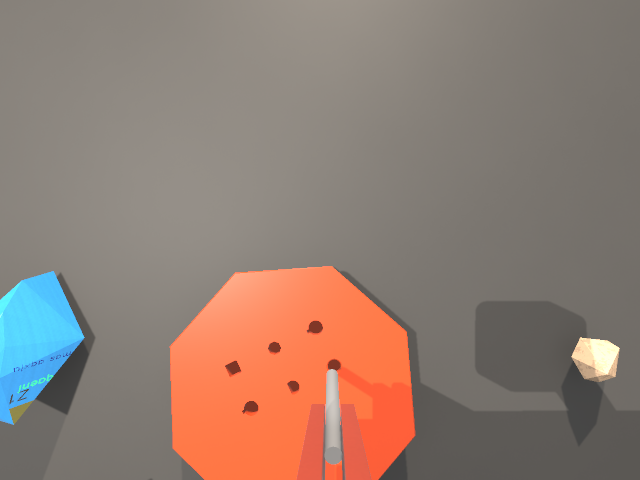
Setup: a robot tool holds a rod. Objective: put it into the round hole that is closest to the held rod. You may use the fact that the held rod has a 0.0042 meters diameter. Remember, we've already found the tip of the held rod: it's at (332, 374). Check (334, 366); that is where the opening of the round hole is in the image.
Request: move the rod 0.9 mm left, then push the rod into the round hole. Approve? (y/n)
No. That move goes the wrong way. Swing the rod's tail end 5.3° toward the camera, pivoting on its leading end. Move the rod 0.9 mm right. Then guide it straight in.
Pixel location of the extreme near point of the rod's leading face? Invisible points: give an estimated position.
(332, 369)
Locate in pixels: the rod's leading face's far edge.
(332, 380)
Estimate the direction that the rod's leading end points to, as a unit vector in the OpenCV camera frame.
[0.03, -0.01, 1.00]
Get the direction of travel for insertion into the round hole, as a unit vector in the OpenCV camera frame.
[0.03, 0.08, 1.00]
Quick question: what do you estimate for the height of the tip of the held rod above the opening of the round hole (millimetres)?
9.5
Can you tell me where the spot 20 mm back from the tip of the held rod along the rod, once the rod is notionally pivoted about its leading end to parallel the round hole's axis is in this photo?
(332, 394)
